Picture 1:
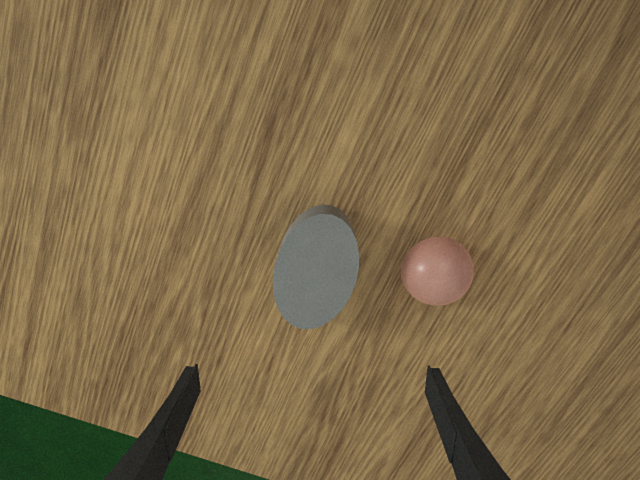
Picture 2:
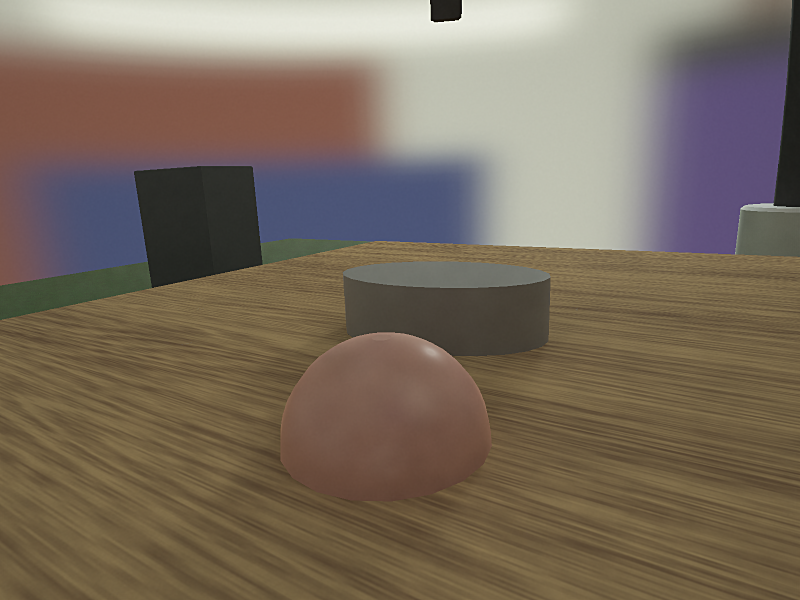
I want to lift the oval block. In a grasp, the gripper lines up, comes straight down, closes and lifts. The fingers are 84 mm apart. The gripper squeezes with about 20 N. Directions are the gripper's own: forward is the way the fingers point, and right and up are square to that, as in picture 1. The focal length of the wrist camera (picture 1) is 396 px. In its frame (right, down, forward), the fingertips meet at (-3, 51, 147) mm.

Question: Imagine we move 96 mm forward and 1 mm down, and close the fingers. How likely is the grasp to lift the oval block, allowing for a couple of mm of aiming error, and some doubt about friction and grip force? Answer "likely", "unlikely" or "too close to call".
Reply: too close to call

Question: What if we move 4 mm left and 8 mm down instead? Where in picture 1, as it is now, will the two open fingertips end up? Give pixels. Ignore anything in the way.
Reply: (189, 394) and (412, 396)

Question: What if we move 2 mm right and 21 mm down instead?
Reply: (209, 421) and (426, 423)
